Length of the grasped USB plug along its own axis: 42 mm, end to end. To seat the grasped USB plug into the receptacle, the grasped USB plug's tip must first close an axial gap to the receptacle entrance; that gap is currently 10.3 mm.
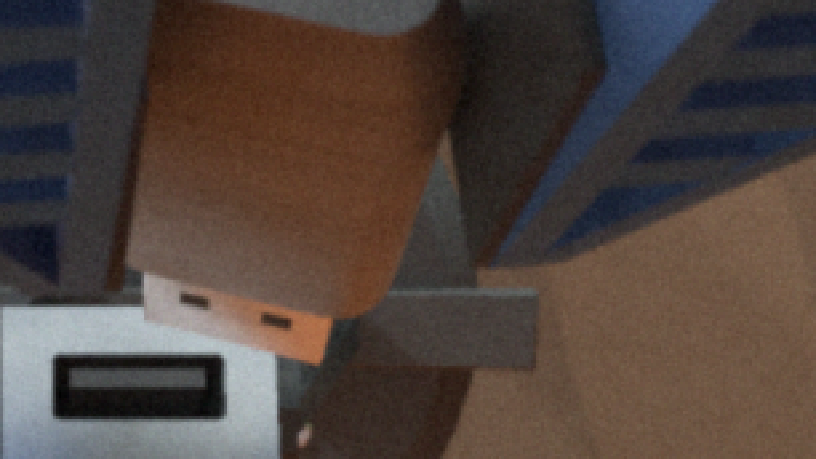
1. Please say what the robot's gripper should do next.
Swing the grasped USB plug's back end 4° right, pivoting on its tip. Turn it 17° counterclockwise, as seen from its back end. Move the grasped USB plug 5 mm left and 4 mm closer to the camera. Then guide it straight in.
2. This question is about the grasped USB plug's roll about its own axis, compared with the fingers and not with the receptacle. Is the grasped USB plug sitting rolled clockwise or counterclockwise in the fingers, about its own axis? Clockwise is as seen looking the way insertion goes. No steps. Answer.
clockwise
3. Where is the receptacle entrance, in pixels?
[138, 386]
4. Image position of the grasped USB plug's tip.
[238, 313]
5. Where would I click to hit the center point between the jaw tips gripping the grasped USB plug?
[277, 137]
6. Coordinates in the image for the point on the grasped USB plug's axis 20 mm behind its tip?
[260, 175]
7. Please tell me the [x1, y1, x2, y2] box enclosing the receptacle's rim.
[51, 353, 226, 419]
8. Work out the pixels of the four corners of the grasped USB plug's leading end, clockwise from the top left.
[159, 261], [336, 304], [319, 366], [142, 321]
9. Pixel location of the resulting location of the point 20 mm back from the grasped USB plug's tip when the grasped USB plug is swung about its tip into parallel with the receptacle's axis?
[282, 193]
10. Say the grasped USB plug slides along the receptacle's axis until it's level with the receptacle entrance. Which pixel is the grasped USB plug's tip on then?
[221, 361]
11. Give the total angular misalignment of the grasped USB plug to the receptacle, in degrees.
4
